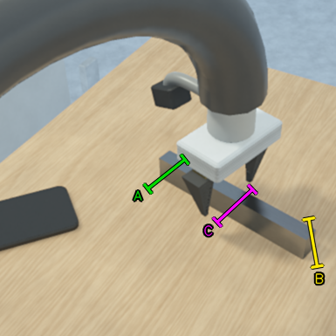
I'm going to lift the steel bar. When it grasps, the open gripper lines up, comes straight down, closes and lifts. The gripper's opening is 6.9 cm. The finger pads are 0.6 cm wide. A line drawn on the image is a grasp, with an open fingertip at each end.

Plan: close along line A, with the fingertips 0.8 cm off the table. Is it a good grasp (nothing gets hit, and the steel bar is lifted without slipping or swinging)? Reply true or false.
false
